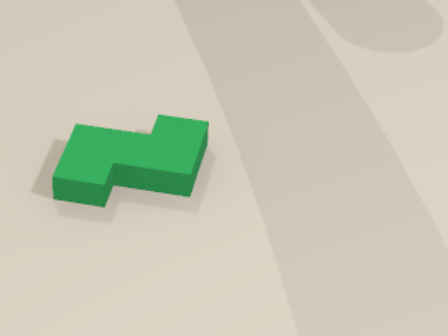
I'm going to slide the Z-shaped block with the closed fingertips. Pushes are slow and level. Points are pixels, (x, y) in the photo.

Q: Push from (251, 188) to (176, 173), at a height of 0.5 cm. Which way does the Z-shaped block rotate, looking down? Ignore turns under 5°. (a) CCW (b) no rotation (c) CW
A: b

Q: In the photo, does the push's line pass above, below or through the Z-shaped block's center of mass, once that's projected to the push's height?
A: Through it

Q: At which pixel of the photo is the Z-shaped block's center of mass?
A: (132, 159)
